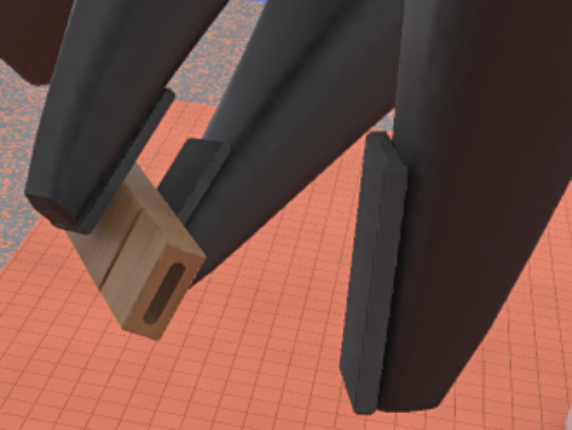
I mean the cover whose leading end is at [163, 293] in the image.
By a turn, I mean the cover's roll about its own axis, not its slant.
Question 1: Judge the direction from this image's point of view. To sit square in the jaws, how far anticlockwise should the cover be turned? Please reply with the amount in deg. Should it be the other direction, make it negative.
-19
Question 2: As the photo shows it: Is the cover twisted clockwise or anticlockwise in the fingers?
Anticlockwise
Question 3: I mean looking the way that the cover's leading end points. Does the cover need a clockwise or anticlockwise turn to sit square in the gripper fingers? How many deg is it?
19° anticlockwise
